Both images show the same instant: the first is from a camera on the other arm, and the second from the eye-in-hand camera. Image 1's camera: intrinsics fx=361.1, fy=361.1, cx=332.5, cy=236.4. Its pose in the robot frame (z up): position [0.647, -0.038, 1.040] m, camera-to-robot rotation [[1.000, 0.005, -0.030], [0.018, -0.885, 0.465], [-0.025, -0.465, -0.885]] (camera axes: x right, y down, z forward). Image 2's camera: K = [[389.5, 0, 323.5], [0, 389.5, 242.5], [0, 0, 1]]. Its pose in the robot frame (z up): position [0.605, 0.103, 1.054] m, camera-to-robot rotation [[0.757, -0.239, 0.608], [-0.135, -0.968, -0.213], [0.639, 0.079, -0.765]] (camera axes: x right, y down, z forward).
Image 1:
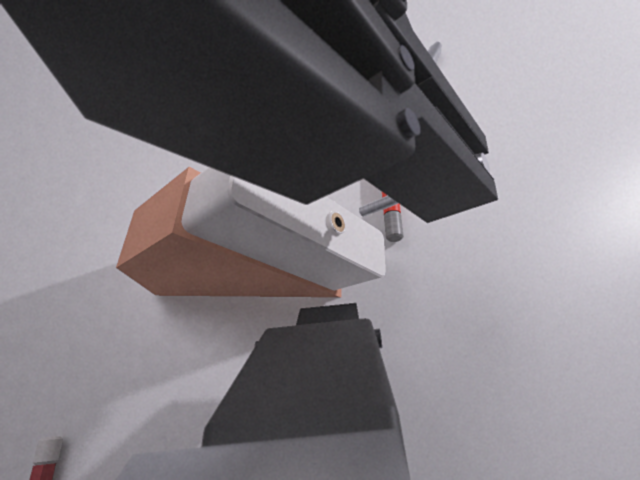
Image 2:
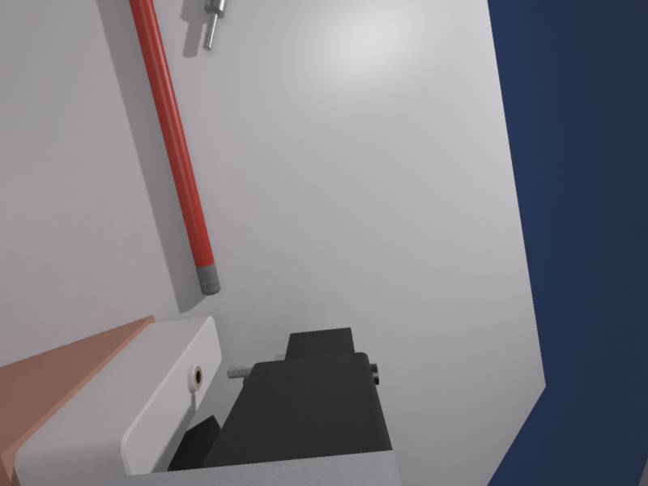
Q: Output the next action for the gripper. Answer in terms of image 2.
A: It's lined up and straight, so guide it straight in.
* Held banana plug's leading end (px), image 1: [361, 212]
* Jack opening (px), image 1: [338, 222]
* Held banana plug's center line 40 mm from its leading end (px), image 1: [466, 170]
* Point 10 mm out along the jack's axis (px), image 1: [358, 213]
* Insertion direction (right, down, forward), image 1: [-0.75, 0.30, 0.59]
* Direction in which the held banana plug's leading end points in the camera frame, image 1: [-0.75, 0.27, 0.61]
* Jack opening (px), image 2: [198, 377]
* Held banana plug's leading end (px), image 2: [227, 373]
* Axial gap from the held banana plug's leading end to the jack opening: 11.0 mm
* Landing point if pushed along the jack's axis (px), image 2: [198, 376]
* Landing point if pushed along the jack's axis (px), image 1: [338, 221]
